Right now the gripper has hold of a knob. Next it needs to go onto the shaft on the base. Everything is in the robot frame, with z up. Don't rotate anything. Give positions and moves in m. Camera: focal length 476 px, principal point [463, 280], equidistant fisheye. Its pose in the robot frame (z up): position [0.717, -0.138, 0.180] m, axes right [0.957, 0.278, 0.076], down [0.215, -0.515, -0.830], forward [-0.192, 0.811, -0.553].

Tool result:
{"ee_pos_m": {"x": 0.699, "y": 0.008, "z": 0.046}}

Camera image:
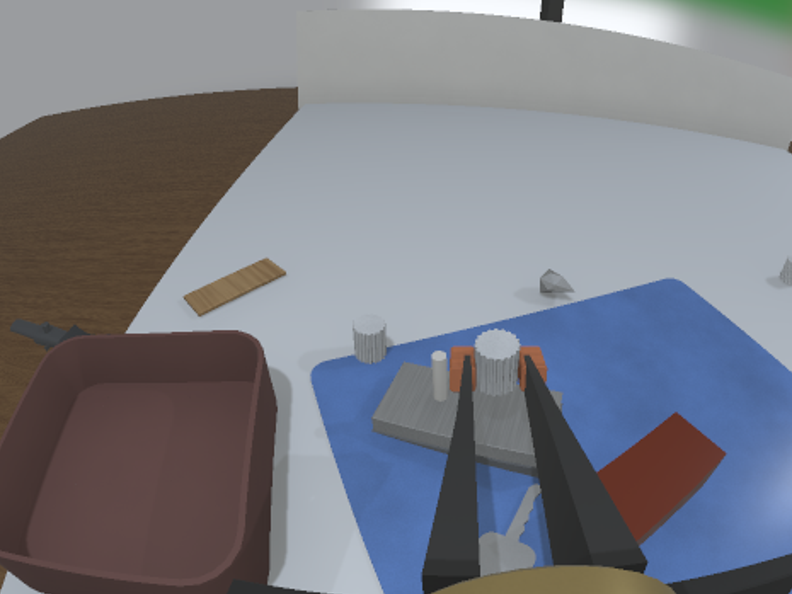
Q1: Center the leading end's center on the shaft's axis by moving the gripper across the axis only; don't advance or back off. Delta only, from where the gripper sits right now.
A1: {"x": -0.028, "y": 0.009, "z": -0.002}
